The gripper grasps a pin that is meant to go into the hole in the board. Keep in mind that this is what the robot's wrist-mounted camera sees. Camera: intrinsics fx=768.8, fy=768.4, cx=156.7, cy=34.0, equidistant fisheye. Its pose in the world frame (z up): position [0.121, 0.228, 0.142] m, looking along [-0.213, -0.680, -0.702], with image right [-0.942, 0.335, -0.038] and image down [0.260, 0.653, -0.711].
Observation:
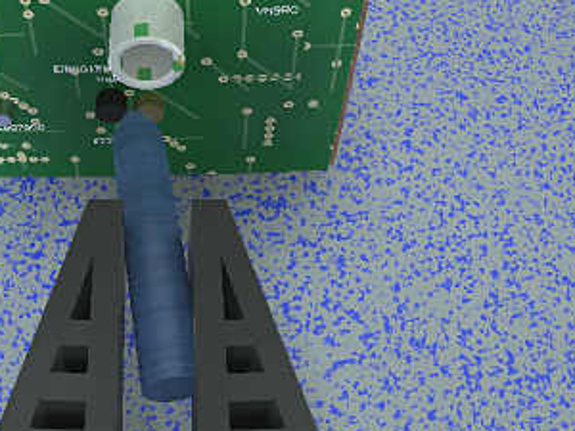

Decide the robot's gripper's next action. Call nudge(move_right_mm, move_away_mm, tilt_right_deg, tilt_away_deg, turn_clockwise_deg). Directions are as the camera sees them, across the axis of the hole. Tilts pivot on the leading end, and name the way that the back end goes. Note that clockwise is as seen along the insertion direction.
nudge(1.7, 0.5, -7, 4, 0)
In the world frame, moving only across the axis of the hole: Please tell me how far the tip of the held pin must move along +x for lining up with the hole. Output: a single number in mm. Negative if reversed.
-1.6
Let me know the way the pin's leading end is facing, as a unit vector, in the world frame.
[-0.21, -0.98, -0.06]
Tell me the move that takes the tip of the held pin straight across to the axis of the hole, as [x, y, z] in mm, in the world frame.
[-1.6, 0.6, -0.6]
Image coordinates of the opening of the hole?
[146, 65]
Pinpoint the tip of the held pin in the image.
[134, 117]
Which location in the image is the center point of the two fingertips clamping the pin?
[157, 226]
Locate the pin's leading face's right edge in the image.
[146, 117]
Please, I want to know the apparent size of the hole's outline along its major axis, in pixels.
54 px
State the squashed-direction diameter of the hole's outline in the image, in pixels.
37 px
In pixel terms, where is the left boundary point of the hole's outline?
[119, 64]
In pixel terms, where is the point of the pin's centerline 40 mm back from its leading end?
[169, 354]
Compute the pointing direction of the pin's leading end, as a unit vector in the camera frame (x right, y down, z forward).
[-0.12, -0.65, 0.75]
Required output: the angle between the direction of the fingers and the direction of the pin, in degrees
8°
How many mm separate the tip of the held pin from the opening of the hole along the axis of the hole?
11.6 mm
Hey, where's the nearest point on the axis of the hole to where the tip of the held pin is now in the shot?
[145, 120]
